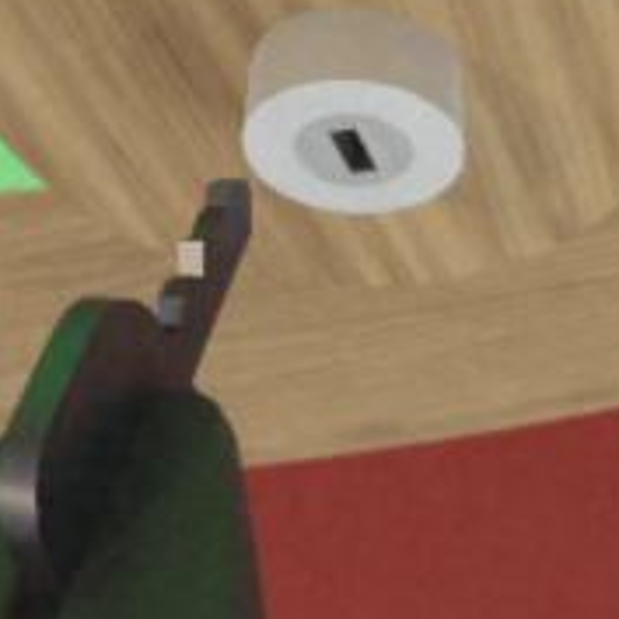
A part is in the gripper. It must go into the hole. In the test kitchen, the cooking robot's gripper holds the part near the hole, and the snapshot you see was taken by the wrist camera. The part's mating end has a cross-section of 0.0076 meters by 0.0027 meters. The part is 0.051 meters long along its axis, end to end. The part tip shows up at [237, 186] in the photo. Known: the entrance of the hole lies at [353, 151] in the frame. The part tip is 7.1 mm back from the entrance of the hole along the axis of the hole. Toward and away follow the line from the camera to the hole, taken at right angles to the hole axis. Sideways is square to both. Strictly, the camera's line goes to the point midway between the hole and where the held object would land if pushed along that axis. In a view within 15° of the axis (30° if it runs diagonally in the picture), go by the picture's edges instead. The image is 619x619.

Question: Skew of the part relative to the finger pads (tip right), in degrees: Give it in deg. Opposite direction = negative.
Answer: 0
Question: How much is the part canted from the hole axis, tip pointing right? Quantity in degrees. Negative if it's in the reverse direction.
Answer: 14
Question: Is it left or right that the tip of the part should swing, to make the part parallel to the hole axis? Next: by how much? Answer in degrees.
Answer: 14 deg left
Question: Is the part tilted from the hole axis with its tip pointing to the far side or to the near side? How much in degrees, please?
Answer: 10 deg to the far side
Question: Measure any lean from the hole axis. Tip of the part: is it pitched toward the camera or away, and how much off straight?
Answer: Away, 10°
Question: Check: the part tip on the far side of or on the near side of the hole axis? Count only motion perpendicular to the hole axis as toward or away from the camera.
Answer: Near side
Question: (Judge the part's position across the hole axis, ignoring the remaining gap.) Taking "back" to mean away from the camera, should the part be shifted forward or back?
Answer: back
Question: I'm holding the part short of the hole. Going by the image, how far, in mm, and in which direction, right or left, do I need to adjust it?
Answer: 12.3 mm, right
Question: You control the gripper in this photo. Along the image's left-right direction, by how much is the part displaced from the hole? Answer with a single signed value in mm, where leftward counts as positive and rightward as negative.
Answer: +12.3 mm
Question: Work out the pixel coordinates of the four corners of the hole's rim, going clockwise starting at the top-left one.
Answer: [327, 131], [356, 127], [378, 169], [351, 173]
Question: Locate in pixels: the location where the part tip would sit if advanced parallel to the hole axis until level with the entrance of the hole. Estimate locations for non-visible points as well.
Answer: [242, 132]
